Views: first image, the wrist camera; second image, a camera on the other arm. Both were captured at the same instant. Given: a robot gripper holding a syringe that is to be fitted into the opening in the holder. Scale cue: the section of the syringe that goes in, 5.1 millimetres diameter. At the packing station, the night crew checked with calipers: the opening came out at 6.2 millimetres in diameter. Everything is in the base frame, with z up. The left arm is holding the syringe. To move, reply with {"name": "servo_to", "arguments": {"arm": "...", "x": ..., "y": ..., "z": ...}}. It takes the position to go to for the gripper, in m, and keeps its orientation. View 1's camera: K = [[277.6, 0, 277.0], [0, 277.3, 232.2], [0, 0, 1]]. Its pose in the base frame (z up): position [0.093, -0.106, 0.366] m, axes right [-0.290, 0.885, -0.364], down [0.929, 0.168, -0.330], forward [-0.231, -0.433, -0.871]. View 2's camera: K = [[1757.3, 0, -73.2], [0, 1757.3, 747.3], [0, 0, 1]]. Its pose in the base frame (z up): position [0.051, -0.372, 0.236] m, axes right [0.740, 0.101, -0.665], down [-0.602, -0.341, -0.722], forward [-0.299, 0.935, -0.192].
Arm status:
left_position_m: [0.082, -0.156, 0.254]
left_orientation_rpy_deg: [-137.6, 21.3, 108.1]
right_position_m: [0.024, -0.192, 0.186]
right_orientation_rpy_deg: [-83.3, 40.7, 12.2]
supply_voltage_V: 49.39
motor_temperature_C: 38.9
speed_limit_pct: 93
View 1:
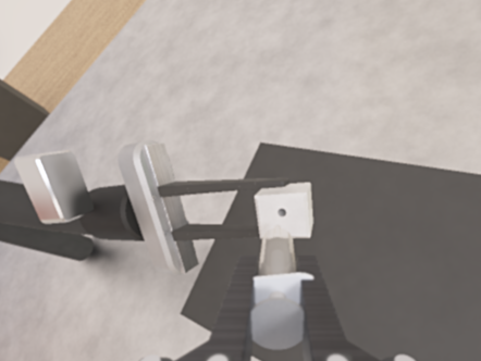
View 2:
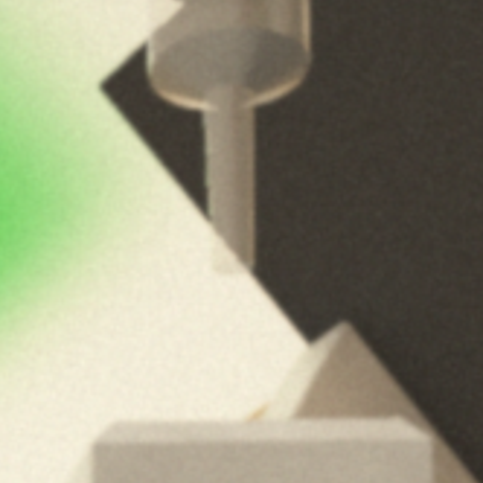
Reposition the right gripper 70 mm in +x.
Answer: {"name": "servo_to", "arguments": {"arm": "right", "x": 0.094, "y": -0.192, "z": 0.186}}
